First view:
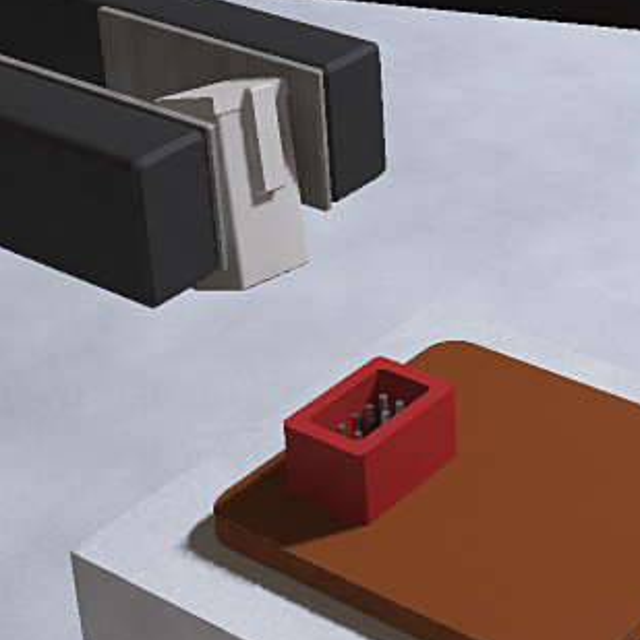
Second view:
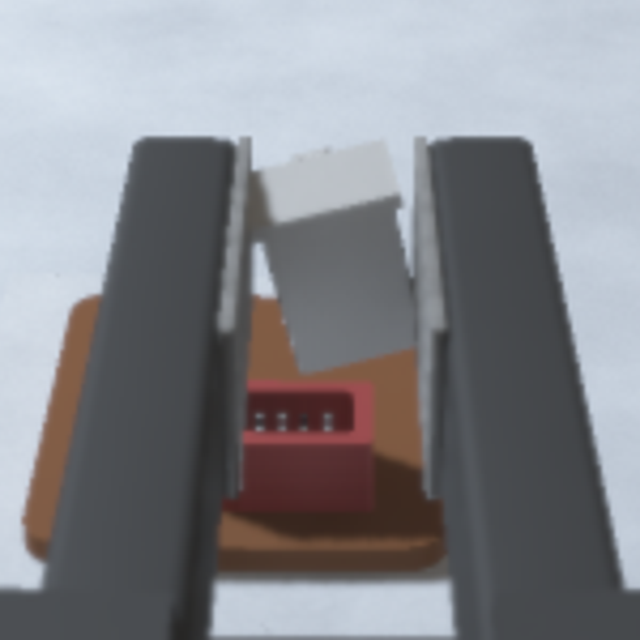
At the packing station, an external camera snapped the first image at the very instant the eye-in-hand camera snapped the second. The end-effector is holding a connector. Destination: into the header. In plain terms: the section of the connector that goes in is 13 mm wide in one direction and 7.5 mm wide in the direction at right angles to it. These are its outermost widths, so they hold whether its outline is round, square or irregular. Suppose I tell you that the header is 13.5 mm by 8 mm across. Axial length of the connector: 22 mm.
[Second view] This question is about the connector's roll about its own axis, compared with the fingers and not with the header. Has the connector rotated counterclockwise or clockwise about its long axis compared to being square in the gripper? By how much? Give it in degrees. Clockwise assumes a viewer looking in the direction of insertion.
10° counterclockwise
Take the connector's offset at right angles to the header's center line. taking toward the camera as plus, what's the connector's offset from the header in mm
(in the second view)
+10.5 mm
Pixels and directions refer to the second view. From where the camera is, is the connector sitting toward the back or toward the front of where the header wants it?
front
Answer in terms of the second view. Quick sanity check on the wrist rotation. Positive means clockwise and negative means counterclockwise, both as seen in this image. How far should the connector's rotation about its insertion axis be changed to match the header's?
8°
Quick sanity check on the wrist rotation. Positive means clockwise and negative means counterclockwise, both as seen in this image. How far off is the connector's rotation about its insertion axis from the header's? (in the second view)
-8°
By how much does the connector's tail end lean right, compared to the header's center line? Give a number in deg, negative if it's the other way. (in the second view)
-10
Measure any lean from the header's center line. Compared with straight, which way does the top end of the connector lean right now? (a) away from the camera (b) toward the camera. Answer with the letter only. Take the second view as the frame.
b
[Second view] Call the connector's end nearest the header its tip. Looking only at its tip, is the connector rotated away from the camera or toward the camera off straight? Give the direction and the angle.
Away from the camera, 15°
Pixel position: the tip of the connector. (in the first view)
(251, 276)
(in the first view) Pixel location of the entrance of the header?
(370, 403)
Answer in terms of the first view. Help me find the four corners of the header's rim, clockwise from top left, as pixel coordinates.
(305, 420), (380, 367), (432, 387), (358, 442)
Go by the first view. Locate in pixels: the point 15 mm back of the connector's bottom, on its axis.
(232, 146)
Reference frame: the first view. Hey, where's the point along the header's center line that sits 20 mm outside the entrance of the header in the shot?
(359, 253)
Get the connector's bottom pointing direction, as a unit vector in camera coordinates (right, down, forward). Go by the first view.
[0.12, 0.98, 0.14]
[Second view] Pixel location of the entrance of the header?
(293, 411)
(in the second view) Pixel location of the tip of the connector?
(356, 336)
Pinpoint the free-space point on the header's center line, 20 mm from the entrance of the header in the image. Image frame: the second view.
(291, 258)
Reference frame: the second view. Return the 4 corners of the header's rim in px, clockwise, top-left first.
(233, 390), (354, 391), (354, 432), (230, 431)
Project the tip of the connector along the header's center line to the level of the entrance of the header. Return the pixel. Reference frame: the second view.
(355, 467)
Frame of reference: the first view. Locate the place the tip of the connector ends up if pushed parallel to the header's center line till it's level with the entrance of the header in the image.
(263, 402)
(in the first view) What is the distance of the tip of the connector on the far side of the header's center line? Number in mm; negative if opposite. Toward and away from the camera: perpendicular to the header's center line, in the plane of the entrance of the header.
+2.4
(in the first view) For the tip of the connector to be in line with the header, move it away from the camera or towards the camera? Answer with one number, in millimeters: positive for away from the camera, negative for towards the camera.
-2.4
